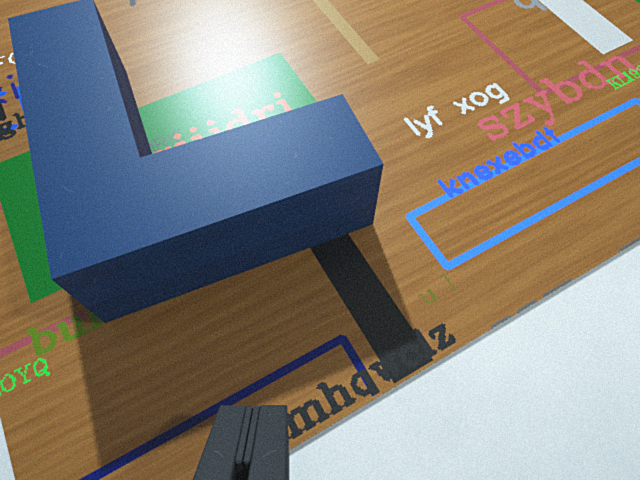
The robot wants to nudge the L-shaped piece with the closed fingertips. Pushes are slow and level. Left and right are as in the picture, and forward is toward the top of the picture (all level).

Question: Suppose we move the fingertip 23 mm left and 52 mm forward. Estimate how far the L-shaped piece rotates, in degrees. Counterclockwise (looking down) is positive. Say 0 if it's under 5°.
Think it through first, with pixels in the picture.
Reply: The push goes from [255, 433] to [181, 231].
In the picture, it goes mostly up.
The center of mass is at [159, 165]. Projected to the push's height, it's at [162, 171].
The push's line passes through the center of mass.
Pushing up, through the center of mass, slides it with almost no turn.
Answer: 0
